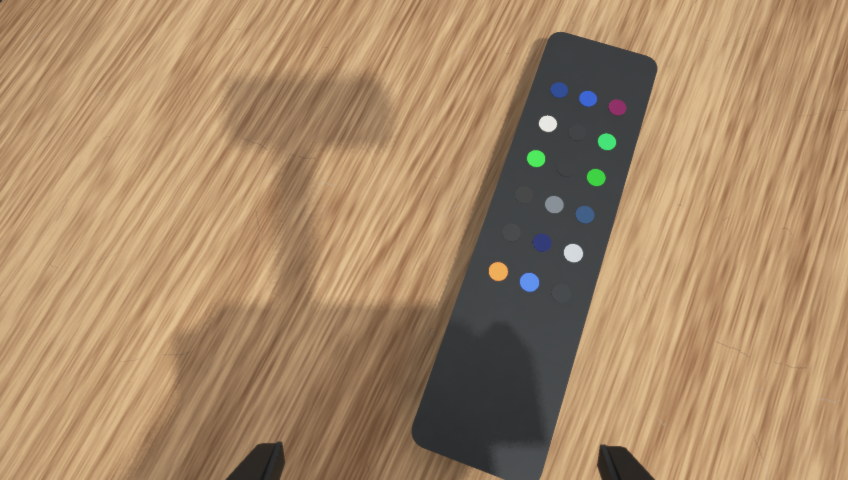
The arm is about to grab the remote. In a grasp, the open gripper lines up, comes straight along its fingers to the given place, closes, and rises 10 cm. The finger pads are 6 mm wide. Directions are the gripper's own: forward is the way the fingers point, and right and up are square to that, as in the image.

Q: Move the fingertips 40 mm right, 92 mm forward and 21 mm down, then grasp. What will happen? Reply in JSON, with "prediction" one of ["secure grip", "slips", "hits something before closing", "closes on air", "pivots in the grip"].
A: {"prediction": "hits something before closing"}
